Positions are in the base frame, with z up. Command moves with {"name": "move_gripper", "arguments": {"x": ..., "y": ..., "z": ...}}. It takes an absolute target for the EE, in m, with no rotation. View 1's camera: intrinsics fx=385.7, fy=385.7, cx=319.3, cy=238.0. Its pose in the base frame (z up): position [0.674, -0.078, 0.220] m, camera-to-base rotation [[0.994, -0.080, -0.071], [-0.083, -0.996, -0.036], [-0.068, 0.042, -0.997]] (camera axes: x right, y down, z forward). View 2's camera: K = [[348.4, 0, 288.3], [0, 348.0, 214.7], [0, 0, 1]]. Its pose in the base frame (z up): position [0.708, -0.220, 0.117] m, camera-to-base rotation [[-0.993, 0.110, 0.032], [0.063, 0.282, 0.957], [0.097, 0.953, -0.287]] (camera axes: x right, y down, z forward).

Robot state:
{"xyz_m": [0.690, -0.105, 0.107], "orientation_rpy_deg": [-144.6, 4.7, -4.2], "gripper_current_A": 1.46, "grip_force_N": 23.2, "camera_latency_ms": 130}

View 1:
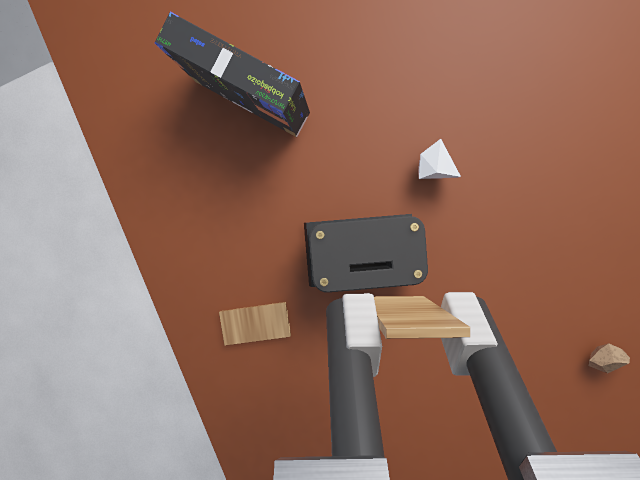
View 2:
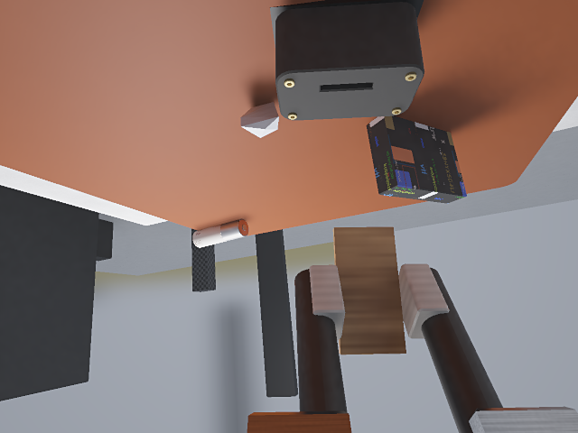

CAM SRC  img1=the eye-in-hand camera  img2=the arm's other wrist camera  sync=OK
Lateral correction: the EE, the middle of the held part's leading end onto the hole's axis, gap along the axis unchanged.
{"name": "move_gripper", "arguments": {"x": 0.691, "y": -0.100, "z": 0.107}}
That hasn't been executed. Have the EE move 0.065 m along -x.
{"name": "move_gripper", "arguments": {"x": 0.625, "y": -0.105, "z": 0.107}}
